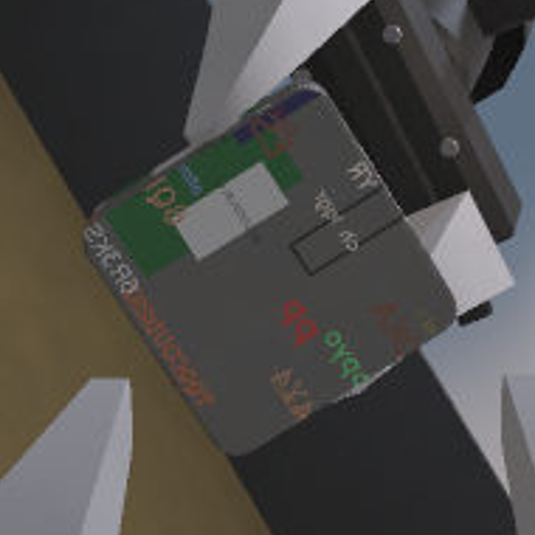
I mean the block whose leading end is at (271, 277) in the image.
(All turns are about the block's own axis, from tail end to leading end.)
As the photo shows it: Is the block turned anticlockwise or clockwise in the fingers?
Anticlockwise
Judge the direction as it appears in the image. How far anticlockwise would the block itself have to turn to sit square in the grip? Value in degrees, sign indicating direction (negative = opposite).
-5
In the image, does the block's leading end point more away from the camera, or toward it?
Toward
